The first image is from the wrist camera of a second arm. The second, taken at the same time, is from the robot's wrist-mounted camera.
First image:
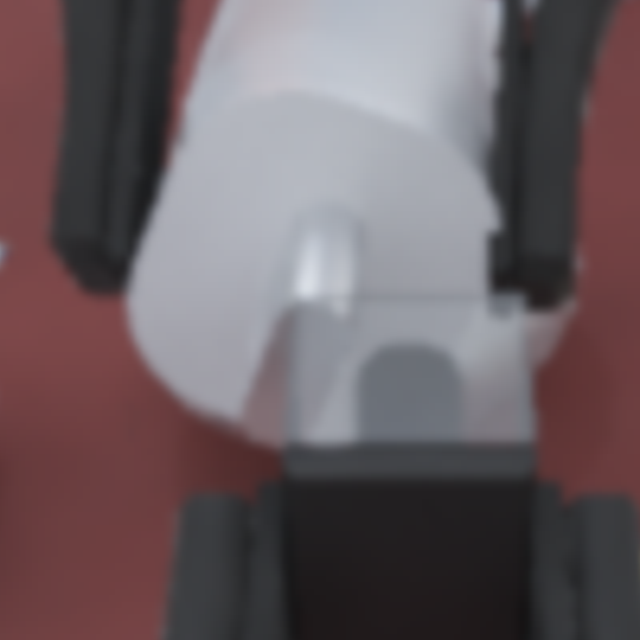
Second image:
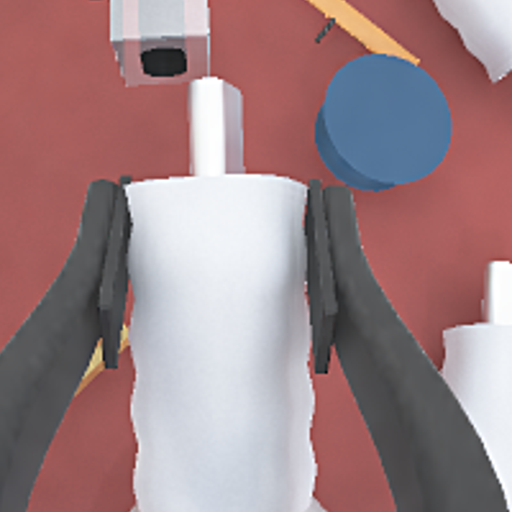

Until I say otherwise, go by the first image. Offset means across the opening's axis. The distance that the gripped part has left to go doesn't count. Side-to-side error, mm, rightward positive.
-9.7 mm
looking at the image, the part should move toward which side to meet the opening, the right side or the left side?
the right side
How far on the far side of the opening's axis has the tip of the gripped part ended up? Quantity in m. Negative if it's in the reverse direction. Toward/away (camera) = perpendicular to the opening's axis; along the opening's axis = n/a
-0.0010
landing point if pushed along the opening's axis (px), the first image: x=292, y=415
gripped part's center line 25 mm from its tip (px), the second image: x=219, y=217
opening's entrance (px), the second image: x=164, y=62
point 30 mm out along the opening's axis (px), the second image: x=171, y=214
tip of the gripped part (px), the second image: x=215, y=87
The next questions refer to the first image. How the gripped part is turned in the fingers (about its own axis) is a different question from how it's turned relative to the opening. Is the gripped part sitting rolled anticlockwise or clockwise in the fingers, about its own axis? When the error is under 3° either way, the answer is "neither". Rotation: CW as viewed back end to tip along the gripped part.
anticlockwise
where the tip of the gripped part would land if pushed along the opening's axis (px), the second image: x=213, y=57
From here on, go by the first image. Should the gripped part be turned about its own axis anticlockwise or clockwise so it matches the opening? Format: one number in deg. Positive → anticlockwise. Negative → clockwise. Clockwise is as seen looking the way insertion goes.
-22
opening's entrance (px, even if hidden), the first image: x=409, y=429
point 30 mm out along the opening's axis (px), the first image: x=409, y=248
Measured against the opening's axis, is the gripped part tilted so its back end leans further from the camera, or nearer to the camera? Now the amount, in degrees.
4° further
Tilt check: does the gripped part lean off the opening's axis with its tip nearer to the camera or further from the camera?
nearer
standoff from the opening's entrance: 0.0060 m
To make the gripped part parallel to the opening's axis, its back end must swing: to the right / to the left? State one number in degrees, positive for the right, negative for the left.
-2
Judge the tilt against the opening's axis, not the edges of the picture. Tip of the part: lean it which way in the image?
Right
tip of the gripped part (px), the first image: x=295, y=375
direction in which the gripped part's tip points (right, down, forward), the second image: [-0.03, -0.99, 0.13]
